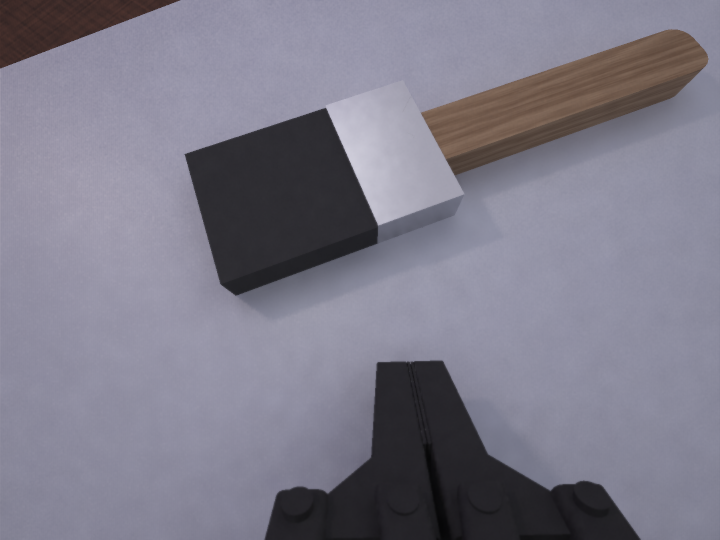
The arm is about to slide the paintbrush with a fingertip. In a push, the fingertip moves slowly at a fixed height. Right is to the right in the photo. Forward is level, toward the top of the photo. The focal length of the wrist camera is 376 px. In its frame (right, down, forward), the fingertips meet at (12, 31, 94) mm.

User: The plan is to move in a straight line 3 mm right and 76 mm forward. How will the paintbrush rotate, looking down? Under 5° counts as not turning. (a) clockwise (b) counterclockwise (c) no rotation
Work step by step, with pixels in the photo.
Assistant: The push goes from (409, 395) to (407, 141).
In the photo, it goes mostly up.
The center of mass is at (419, 151).
The push's line passes left of the center of mass.
Pushing up, left of the center of mass, turns it clockwise.
Answer: a
